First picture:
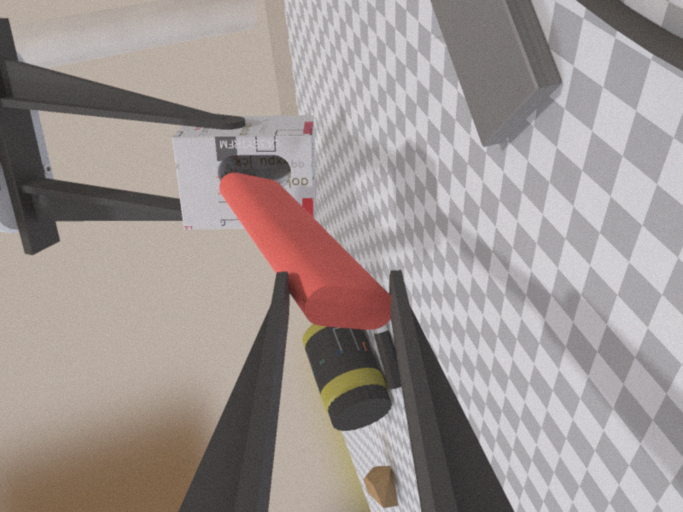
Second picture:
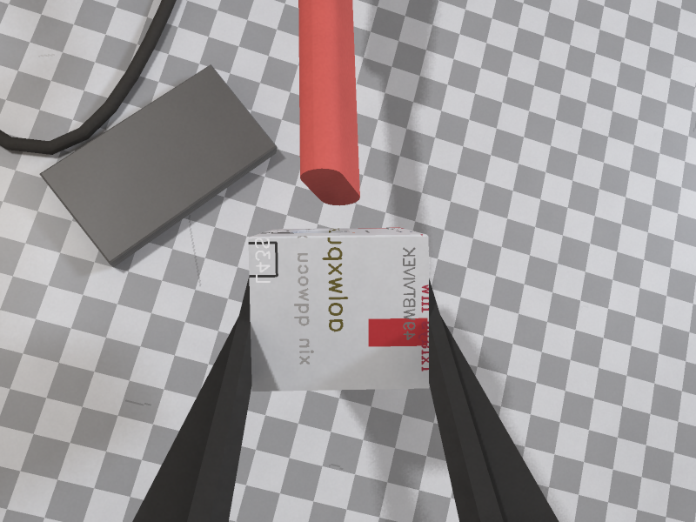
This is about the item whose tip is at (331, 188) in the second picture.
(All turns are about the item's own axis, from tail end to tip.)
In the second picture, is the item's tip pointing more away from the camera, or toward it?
toward
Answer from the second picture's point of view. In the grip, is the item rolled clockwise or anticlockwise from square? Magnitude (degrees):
anticlockwise, 18.6°
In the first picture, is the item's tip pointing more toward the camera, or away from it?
away
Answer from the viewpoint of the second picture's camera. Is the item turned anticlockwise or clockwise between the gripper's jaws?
anticlockwise
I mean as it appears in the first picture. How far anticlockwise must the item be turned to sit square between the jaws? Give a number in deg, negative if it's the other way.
18.6
